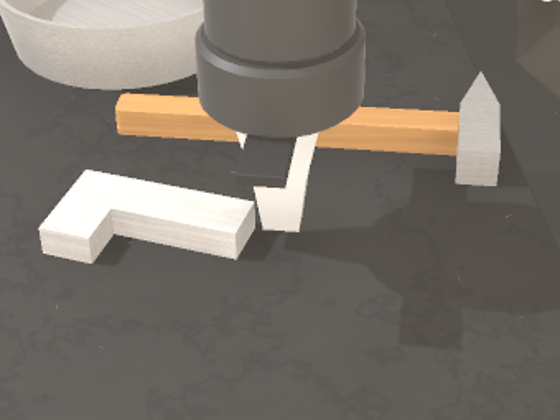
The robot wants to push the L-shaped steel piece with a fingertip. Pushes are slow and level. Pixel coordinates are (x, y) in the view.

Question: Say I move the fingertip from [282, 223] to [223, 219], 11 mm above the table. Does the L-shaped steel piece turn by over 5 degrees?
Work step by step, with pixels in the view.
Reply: In the view, it goes mostly left.
The center of mass is at [141, 216].
The push's line passes through the center of mass.
Pushing left, through the center of mass, slides it with almost no turn.
Answer: No
